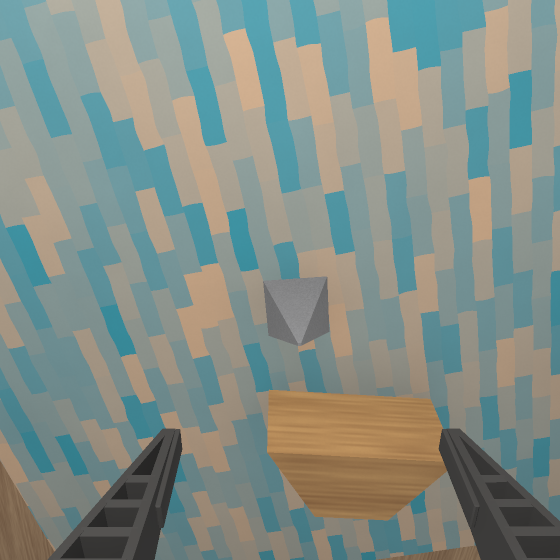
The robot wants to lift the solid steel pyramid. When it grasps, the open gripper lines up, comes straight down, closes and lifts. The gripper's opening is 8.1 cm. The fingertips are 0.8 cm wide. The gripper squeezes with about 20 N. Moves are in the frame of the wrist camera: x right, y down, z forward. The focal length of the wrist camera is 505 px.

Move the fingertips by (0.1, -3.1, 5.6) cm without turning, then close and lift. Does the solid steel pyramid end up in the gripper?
Yes.

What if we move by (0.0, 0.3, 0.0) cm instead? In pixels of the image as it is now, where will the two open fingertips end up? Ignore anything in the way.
(181, 448) and (439, 448)

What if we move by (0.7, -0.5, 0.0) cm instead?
(202, 422) and (461, 422)

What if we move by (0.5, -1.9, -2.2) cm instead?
(183, 393) and (483, 393)

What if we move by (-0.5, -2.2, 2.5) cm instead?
(181, 355) and (404, 355)

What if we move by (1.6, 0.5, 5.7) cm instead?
(245, 409) and (435, 409)

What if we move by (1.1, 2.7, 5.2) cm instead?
(233, 463) and (428, 463)

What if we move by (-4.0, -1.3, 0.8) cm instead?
(63, 391) and (309, 391)

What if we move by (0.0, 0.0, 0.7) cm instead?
(185, 432) and (433, 432)
